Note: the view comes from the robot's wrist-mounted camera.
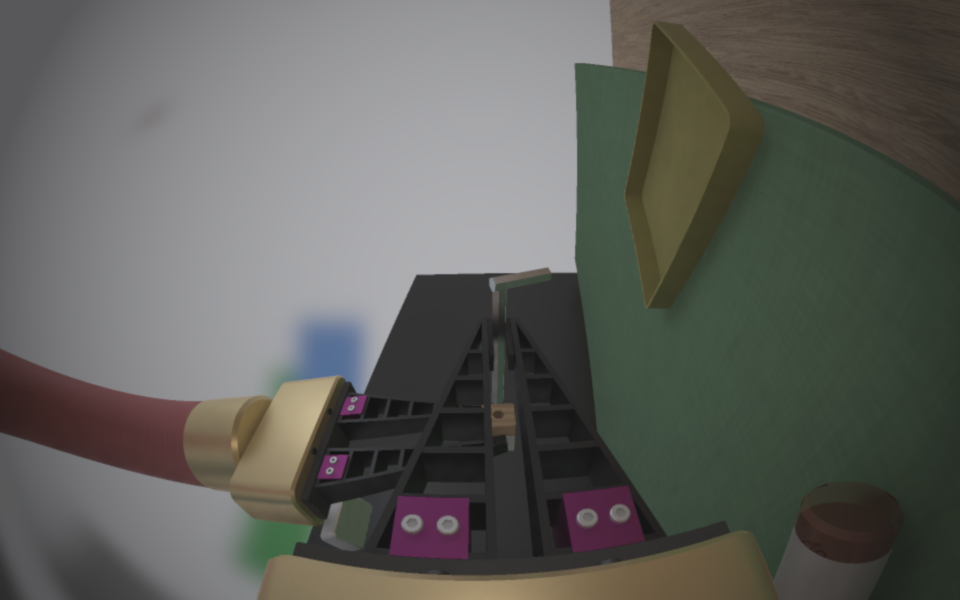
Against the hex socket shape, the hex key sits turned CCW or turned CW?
CCW
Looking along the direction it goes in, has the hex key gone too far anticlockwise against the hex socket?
Yes
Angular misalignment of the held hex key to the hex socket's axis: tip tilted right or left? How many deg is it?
0°
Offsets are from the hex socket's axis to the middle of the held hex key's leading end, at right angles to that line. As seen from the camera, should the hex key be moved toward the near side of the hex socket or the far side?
far
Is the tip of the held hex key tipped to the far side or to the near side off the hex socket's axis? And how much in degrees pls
0°
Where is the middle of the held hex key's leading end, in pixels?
[497, 400]
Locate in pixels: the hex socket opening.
[498, 414]
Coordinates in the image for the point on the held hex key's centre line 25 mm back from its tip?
[498, 362]
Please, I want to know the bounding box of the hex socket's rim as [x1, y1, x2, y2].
[492, 410, 504, 418]
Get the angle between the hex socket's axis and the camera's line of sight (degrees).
43
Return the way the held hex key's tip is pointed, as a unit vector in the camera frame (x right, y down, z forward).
[0.01, 0.88, 0.48]
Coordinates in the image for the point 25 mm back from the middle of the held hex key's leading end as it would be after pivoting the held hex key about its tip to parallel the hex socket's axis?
[498, 362]
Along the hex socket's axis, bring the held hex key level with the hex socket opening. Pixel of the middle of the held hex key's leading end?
[496, 425]
